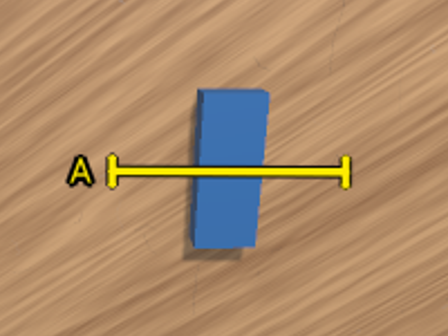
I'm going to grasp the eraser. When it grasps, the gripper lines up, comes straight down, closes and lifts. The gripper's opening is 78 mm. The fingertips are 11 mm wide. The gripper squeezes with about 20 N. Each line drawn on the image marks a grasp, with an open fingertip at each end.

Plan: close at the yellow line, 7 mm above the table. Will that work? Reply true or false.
true
